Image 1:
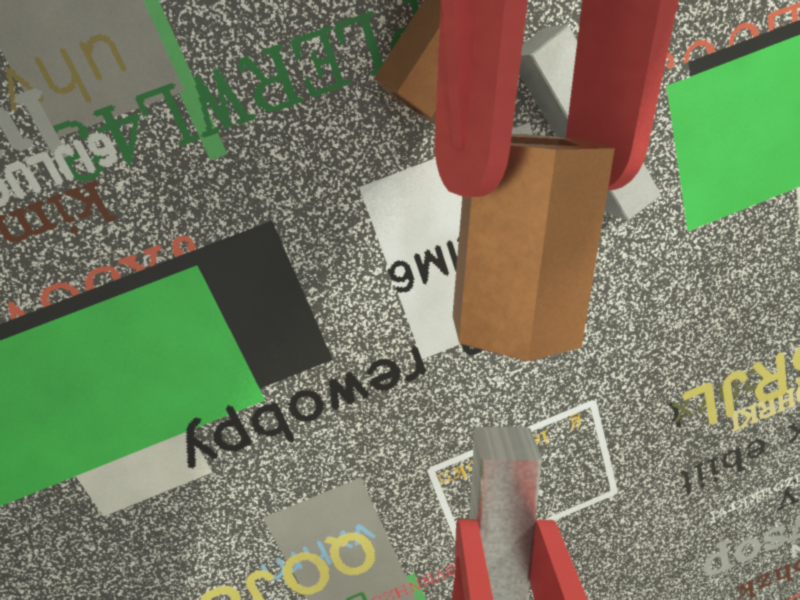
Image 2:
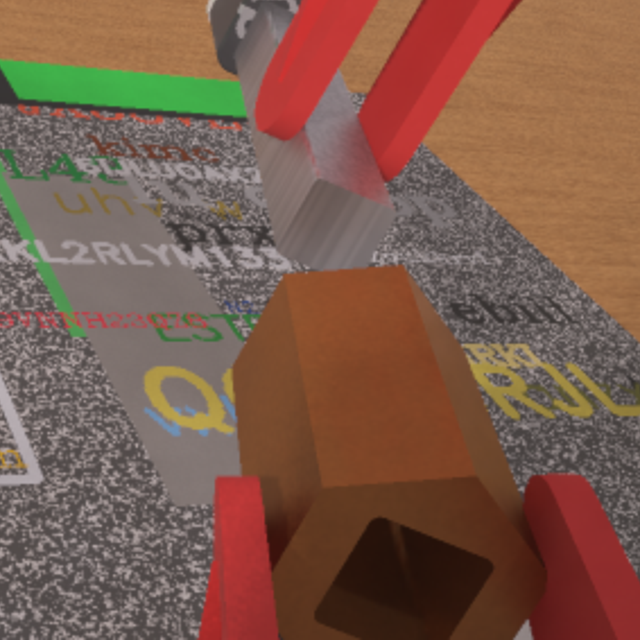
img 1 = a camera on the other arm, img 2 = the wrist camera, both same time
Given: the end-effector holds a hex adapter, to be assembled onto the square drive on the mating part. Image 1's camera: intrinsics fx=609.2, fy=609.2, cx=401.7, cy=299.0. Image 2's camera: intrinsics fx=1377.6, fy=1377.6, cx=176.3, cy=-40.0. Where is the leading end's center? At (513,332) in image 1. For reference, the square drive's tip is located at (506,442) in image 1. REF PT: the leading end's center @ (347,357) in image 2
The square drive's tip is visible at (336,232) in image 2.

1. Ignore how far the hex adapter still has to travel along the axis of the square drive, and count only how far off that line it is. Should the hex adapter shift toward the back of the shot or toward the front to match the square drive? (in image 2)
Toward the front

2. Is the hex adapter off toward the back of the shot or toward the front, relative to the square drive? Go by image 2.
Toward the back

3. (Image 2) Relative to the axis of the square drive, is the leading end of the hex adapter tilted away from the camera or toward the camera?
away
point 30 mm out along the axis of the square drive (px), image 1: (516,312)
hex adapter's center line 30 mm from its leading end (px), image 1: (531,188)
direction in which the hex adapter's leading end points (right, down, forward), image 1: [-0.05, 0.94, 0.35]
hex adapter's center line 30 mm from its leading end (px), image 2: (388,527)
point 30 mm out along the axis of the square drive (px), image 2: (376,363)
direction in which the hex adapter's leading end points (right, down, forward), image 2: [-0.02, -0.29, 0.96]
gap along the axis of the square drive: 24.0 mm
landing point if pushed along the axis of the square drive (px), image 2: (318,254)
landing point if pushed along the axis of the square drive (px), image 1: (506,432)

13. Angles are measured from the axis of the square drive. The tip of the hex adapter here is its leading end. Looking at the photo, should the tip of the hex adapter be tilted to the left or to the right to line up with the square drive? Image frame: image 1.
To the right.

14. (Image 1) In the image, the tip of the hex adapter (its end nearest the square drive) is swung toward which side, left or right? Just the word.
left
